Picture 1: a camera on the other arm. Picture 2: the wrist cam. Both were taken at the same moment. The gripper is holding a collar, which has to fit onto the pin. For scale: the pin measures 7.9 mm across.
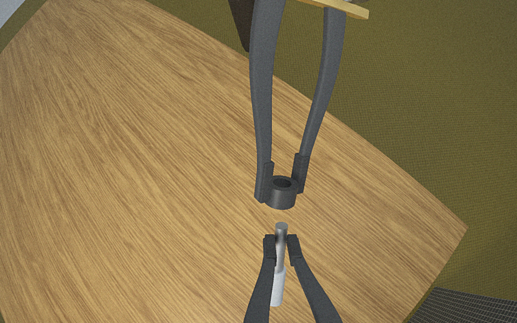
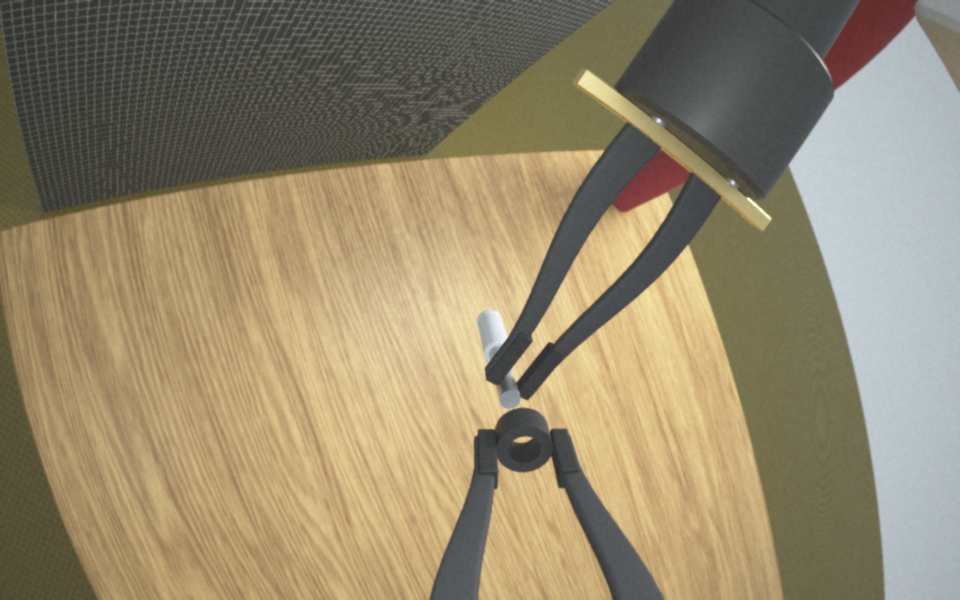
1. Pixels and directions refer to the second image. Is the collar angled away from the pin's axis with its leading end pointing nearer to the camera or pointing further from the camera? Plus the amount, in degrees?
further, 3°
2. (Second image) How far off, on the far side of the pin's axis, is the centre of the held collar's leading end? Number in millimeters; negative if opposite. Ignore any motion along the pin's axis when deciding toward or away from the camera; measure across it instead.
2.3
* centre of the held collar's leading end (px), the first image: [279, 201]
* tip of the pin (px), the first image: [281, 225]
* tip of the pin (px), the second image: [509, 399]
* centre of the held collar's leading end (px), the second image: [521, 430]
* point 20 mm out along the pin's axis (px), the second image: [518, 430]
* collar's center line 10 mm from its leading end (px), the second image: [524, 446]
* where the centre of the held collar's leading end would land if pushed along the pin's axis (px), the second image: [514, 404]
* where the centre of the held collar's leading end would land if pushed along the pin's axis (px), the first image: [277, 224]
